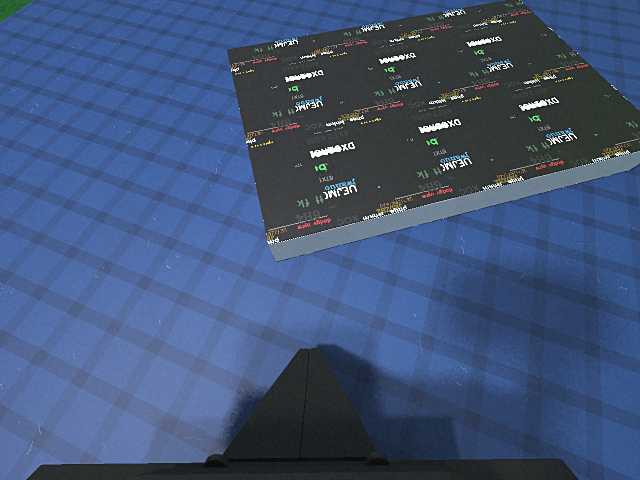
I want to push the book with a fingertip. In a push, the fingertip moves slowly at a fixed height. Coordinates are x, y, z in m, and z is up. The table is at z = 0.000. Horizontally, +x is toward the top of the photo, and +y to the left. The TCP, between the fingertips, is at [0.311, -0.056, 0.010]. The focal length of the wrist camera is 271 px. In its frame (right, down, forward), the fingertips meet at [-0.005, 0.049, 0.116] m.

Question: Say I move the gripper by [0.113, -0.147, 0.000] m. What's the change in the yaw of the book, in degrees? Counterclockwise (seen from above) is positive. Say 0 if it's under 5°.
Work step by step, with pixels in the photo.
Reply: The push goes from [309, 354] to [559, 148].
In the photo, it goes mostly right.
The center of mass is at [417, 107].
The push's line passes below the center of mass.
Pushing right, below the center of mass, turns it counterclockwise.
Answer: 11

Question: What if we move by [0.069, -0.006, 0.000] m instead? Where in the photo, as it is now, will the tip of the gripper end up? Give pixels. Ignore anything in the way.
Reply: [322, 214]

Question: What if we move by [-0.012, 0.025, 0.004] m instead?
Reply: [244, 387]
